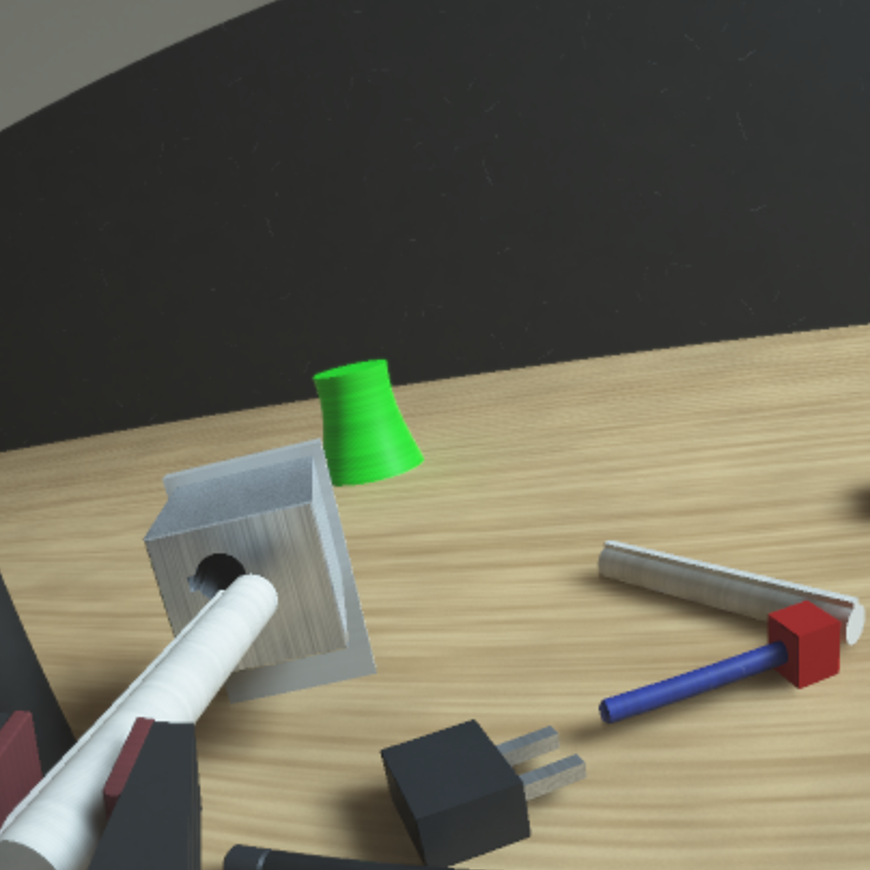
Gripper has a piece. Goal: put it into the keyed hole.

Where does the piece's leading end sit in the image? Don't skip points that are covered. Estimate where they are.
(252, 598)
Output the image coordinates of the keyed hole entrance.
(220, 577)
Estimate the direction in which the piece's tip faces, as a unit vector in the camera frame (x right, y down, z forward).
[0.18, -0.21, 0.96]
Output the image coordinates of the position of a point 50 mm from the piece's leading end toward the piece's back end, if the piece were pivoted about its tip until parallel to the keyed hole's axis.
(227, 739)
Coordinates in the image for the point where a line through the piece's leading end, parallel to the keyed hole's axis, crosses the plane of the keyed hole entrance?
(256, 576)
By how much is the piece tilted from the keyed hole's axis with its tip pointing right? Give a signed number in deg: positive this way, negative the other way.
12.4
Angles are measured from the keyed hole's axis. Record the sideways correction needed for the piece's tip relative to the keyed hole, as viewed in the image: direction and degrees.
Left, 12.4°
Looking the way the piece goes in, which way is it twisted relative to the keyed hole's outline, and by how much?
Clockwise, 12.4°
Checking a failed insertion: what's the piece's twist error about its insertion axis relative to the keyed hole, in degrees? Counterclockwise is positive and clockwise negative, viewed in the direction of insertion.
-12.4°
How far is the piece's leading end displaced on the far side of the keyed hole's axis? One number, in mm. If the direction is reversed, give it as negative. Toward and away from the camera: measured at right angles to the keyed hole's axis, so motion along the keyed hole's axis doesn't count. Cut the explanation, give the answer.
-2.0
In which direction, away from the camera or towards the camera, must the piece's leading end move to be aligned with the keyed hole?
Away
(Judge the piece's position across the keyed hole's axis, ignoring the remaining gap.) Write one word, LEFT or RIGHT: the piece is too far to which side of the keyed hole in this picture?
RIGHT
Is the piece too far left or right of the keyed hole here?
right
